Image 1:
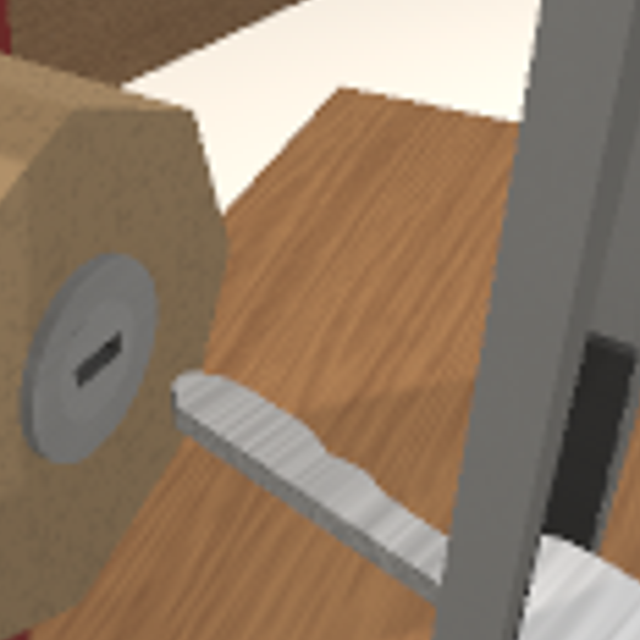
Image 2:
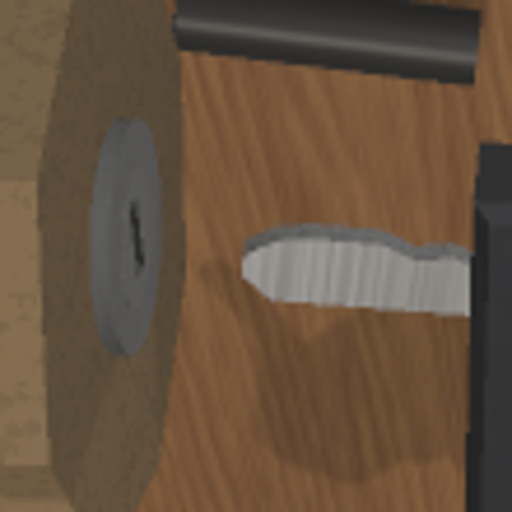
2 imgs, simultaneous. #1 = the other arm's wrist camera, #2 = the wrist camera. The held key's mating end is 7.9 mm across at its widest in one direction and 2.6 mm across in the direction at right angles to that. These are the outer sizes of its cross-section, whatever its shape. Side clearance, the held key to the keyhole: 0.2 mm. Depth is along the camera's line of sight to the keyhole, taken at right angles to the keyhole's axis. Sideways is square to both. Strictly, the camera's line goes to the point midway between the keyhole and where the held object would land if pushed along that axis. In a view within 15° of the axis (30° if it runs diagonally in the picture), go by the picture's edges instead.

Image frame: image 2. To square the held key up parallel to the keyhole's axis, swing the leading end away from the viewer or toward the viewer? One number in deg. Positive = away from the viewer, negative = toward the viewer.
9.4

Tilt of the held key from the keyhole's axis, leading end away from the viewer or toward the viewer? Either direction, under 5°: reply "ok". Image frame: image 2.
Toward

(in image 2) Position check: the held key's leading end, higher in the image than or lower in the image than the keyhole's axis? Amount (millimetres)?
1.6 mm lower

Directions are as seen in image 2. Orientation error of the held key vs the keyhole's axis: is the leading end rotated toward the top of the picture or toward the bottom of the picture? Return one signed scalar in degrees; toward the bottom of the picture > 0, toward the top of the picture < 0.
-2.4

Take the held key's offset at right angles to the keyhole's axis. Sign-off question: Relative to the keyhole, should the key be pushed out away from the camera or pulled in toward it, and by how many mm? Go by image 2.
Out away from the camera, 1.0 mm

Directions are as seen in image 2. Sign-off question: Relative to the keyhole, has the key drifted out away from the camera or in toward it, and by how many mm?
In toward the camera, 1.0 mm
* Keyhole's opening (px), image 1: [98, 360]
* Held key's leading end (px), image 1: [179, 385]
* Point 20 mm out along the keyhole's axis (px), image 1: [261, 431]
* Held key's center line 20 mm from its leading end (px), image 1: [341, 493]
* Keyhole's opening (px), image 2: [136, 237]
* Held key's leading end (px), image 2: [243, 258]
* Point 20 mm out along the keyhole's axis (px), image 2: [340, 245]
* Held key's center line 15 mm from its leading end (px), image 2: [395, 270]
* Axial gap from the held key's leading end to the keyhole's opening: 10.7 mm
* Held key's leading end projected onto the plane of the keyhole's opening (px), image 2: [133, 253]
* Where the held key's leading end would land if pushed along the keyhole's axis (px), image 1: [94, 349]

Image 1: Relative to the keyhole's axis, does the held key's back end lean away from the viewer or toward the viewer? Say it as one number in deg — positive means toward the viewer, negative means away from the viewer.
1.9

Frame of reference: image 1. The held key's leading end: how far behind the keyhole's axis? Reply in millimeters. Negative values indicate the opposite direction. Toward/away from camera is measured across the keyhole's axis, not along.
-1.7

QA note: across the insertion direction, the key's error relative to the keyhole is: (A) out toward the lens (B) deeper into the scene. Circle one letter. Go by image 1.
A
